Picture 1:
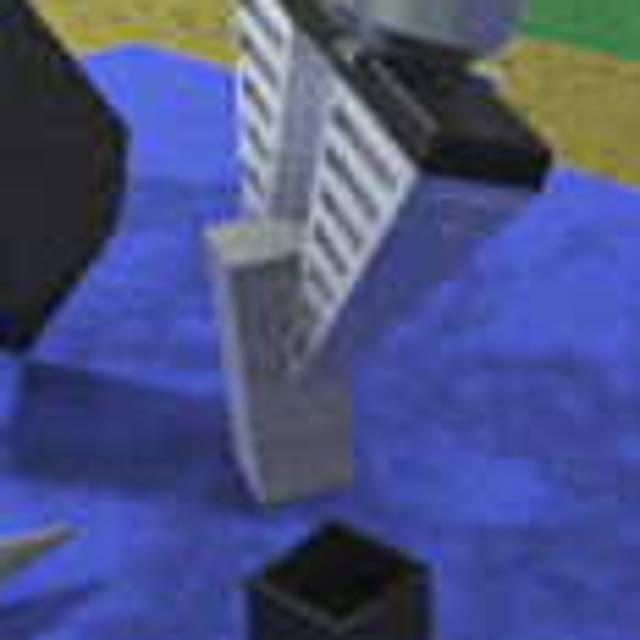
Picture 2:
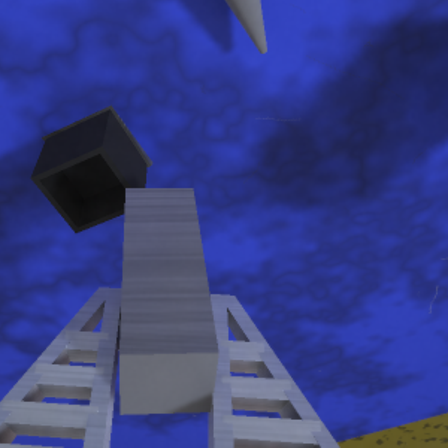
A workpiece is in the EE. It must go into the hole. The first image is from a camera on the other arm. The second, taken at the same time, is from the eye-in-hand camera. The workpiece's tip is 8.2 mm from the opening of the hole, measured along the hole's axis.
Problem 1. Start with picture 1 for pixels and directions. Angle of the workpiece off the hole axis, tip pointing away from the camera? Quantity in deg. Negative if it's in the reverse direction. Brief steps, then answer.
Tip at (295, 470)
30 mm back along its center line: (275, 305)
If it were straight, that would be at (283, 309)
The difference has a component of 4.5 px away from the camera
At about 3.13 px/mm, that's 4.5 / 3.13 = 1.4 mm
Its tail end leans asin(1.4 / 30) = 3° that way, so its tip points toward the camera
So: -3
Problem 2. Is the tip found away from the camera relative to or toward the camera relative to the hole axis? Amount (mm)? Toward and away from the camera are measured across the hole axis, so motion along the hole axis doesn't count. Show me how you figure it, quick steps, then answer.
Picture 1: tip at (295, 470), hole at (337, 572)
Picture 2: tip at (158, 214), hole at (88, 192)
Let g be the gap along the axis, d the offset away from picture 1's camera, and s the offset to the right in picture 1
s ≈ -5.5 mm
In picture 1 it looks 17.1 mm out along the axis: 0.79 g + 0.62 d + 0.01 s = 17.1
In picture 2 it looks 17.5 mm across the axis (right is positive): 1.0 d - 0.05 s = 17.5
Solving: g = 8.2 mm, d = 17.2 mm
So: 17.2 mm away
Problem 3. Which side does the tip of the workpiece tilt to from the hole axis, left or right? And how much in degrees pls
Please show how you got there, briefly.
Tip at (295, 470)
30 mm back along its center line: (275, 305)
If it were straight, that would be at (283, 309)
The difference has a component of 7.7 px left
At about 6.54 px/mm, that's 7.7 / 6.54 = 1.2 mm
Its tail end leans asin(1.2 / 30) = 2° that way, so its tip points right
So: 2° right
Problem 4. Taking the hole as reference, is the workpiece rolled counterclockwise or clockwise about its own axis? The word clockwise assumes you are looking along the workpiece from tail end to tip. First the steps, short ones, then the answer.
Across its tip, its midline runs from (249, 482) to (341, 459)
Matched to the hole, that would run from (261, 492) to (328, 450)
So it's rolled about 30° clockwise
So: Clockwise
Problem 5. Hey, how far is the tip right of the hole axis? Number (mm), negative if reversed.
-5.5
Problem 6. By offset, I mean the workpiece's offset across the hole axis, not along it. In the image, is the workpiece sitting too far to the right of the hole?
No
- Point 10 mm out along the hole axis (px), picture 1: (334, 521)
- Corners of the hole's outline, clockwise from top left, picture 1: (257, 578), (334, 525), (417, 566), (341, 623)
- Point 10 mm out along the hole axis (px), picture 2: (82, 220)
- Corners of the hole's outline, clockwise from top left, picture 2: (39, 180), (100, 153), (136, 204), (77, 227)
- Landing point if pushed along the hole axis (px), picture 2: (159, 191)
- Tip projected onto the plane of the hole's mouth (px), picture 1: (299, 511)
